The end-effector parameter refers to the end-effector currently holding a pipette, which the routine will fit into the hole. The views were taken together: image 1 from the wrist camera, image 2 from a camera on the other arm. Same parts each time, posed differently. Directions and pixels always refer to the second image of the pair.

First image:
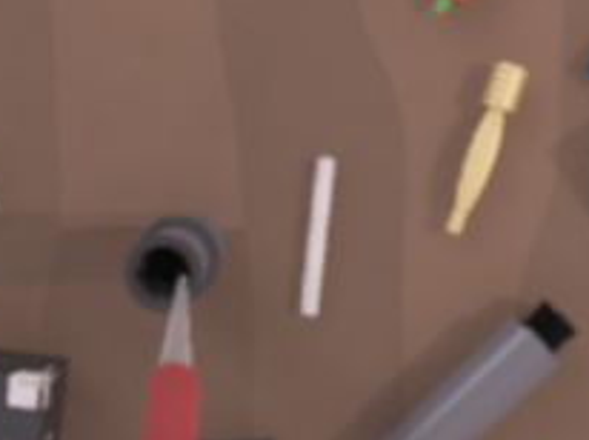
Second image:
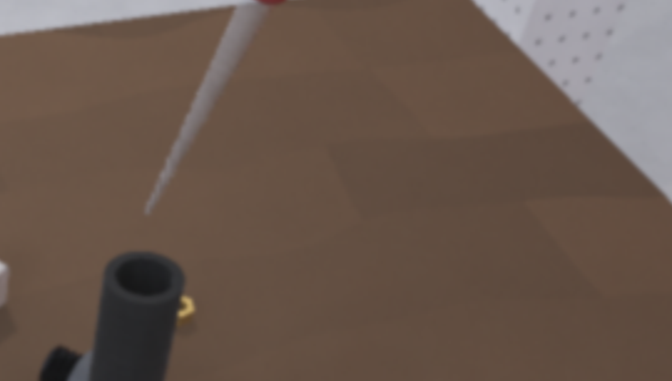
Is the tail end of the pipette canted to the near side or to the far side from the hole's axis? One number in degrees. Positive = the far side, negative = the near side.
7.6
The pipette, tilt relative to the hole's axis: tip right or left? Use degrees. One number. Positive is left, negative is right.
16.5
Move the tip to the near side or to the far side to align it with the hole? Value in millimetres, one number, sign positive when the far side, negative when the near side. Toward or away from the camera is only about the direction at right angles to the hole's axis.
-4.2
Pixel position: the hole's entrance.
(144, 276)
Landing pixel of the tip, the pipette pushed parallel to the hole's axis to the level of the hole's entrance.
(138, 261)

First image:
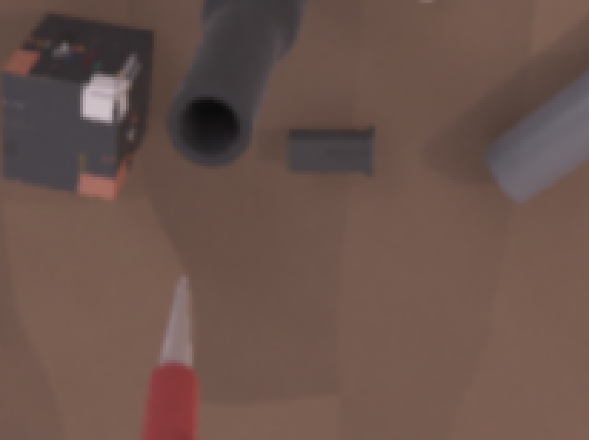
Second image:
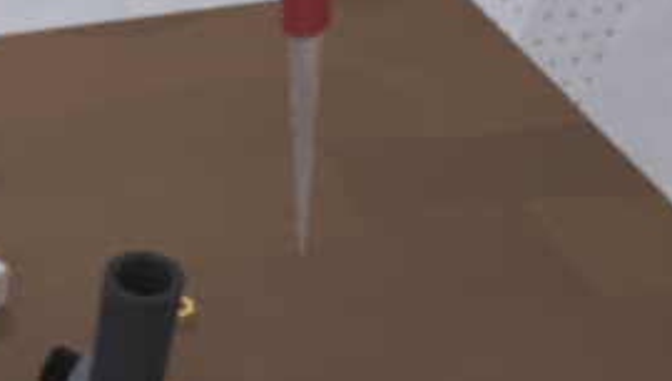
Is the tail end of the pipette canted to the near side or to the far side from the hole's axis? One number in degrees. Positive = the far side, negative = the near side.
3.3
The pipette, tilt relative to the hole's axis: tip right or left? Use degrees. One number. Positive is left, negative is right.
-12.6
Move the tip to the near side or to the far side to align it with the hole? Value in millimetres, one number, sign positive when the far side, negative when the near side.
-8.8
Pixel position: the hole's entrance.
(144, 276)
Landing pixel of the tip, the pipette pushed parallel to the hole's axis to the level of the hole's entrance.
(295, 274)
